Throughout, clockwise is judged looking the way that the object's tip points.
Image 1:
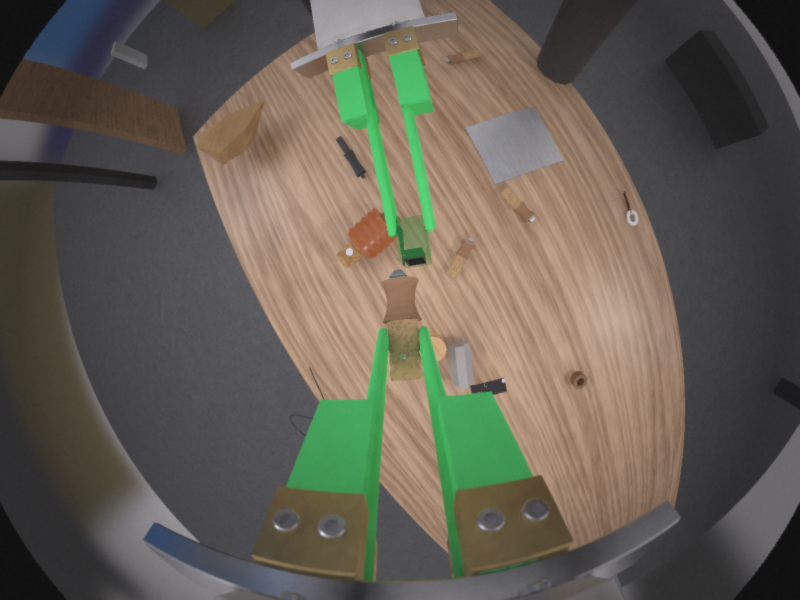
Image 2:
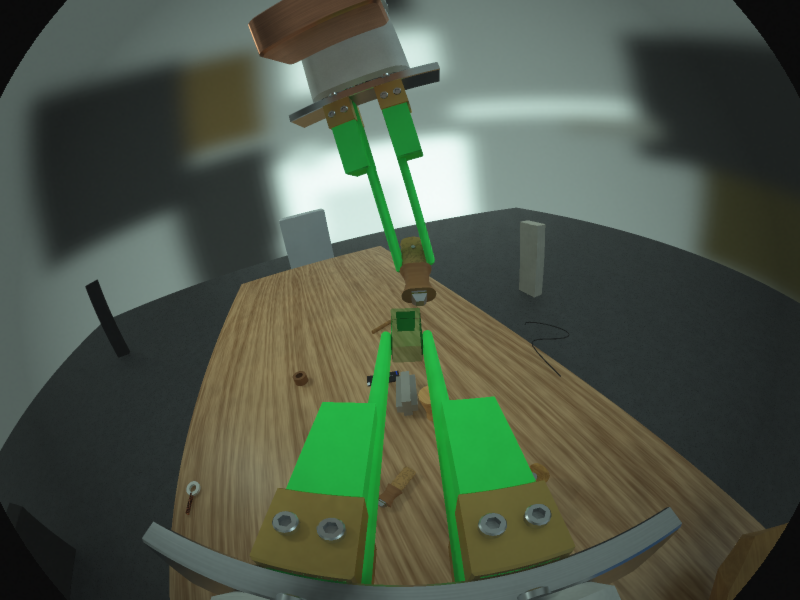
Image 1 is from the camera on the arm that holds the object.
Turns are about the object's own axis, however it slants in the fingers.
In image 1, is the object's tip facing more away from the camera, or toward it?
away
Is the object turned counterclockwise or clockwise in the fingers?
counterclockwise
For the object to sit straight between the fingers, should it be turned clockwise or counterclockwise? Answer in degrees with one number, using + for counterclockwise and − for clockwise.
-15
